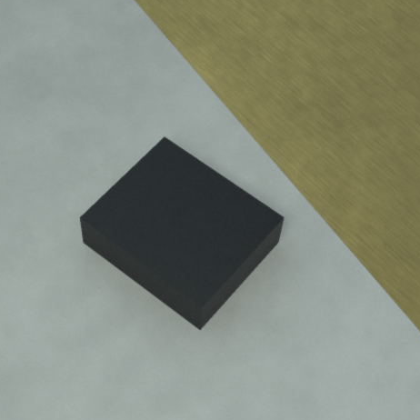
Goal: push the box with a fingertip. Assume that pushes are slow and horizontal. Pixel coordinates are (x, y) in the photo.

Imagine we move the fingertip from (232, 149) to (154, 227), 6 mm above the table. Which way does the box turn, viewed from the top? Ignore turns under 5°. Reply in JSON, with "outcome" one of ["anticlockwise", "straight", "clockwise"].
{"outcome": "anticlockwise"}
